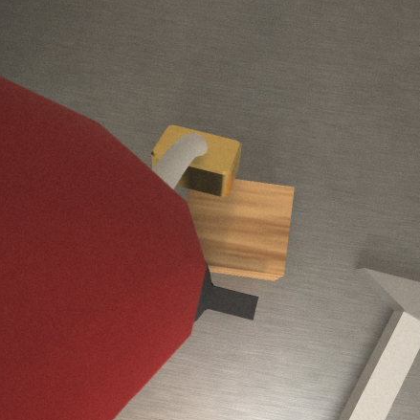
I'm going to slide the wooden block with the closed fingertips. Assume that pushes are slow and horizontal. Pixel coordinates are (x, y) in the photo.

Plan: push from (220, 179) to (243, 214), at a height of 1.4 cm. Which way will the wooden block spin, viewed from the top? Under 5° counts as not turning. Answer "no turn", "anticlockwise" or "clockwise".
clockwise
